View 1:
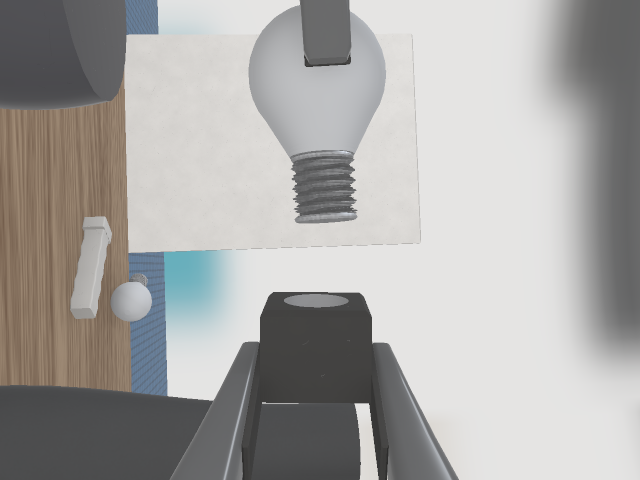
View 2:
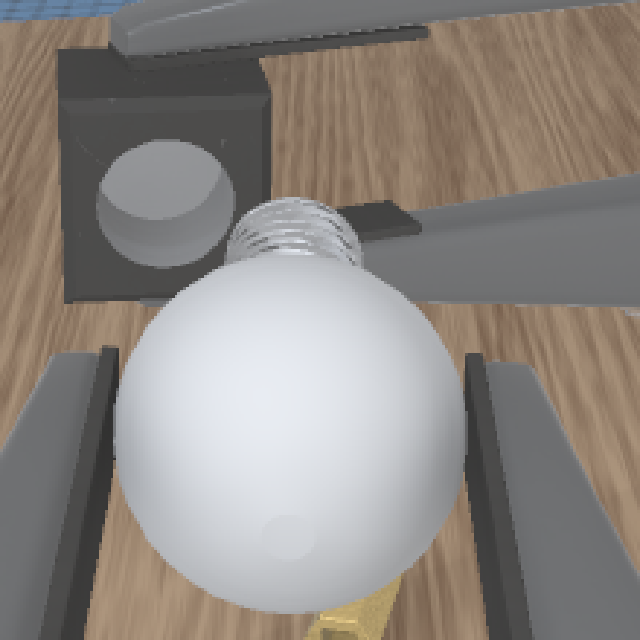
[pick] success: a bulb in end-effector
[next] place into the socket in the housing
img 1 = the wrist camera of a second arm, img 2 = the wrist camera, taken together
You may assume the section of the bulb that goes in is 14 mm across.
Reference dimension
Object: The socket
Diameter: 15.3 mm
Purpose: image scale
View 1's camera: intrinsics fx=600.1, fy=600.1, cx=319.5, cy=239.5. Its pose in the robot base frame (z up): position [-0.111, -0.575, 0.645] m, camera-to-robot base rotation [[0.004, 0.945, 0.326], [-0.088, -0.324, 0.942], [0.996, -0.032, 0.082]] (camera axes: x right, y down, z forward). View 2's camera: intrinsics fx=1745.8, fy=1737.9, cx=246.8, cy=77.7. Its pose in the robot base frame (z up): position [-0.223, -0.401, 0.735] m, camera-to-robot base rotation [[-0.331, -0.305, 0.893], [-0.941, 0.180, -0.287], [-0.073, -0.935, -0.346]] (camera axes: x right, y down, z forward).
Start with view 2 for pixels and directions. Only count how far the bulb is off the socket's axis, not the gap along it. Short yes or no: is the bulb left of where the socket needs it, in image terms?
No
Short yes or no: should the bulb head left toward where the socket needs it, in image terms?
Yes
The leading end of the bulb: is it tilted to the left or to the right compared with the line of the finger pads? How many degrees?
0°
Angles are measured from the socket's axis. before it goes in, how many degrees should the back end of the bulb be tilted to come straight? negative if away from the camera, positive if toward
+2°
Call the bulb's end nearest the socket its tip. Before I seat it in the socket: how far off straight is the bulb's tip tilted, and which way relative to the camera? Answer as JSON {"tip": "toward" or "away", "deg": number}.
{"tip": "toward", "deg": 2}
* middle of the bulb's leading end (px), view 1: x=326, y=220
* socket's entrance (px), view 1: x=316, y=300
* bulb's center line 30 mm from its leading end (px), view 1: x=317, y=82
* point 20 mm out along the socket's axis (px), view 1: x=316, y=216
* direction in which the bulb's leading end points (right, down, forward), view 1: [0.06, 1.00, -0.04]
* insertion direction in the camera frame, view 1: [-0.01, 0.99, 0.10]
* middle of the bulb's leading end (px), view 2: x=293, y=255
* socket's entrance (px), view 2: x=165, y=204
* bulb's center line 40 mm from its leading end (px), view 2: x=289, y=489
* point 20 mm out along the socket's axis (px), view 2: x=178, y=279
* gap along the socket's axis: 19.7 mm
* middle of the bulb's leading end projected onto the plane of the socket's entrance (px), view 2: x=269, y=183
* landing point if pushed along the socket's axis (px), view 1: x=325, y=311
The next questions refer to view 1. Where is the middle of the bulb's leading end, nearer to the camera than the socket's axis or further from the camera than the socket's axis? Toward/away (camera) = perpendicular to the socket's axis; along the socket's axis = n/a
nearer
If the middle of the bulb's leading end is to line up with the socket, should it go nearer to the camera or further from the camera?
further
